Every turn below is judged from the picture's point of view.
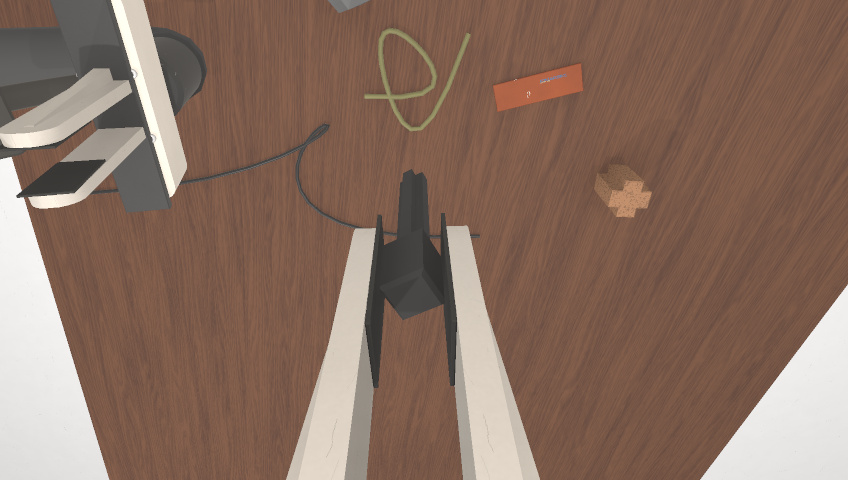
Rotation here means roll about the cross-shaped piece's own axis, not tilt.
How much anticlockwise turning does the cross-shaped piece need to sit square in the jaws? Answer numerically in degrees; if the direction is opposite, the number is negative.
-27
